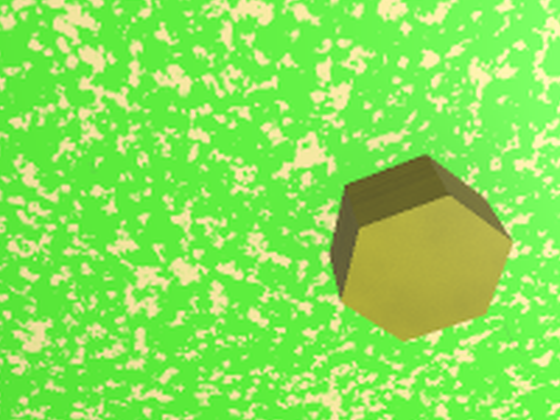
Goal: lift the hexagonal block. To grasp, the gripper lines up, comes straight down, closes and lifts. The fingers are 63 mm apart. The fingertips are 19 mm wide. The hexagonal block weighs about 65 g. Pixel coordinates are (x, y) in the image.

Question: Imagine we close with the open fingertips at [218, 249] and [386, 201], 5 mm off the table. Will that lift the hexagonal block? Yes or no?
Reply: No
